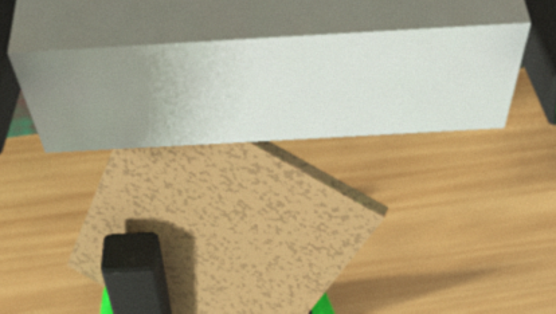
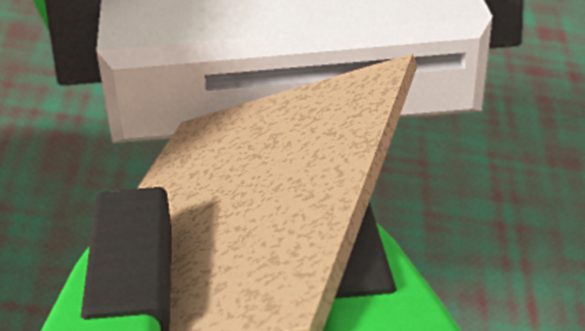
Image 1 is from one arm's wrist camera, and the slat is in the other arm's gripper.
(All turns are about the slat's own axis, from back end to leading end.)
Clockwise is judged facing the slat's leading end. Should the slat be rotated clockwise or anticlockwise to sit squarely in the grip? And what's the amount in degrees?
24° anticlockwise
